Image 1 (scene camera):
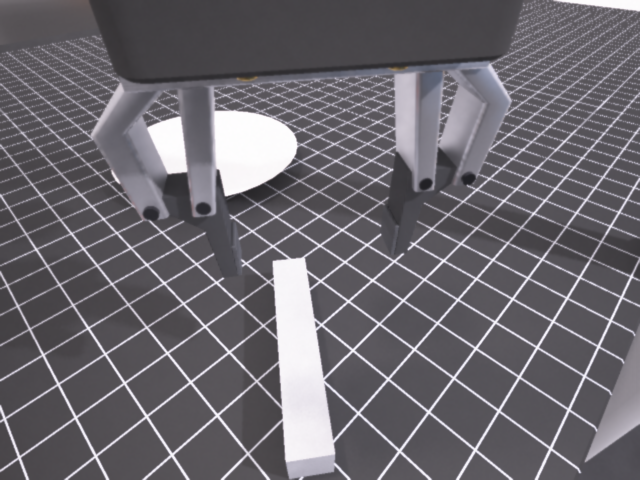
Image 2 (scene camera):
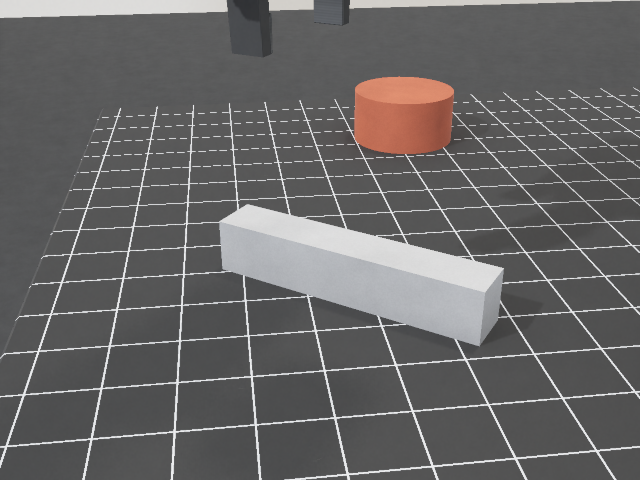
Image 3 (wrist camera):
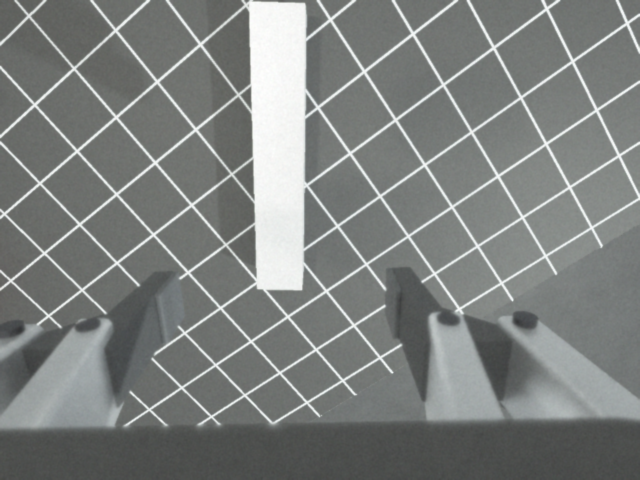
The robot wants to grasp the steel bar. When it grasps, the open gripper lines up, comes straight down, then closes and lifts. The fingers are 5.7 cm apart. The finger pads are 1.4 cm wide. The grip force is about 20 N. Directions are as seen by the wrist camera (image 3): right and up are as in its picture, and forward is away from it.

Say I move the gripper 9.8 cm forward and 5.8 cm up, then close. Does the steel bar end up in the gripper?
Yes.
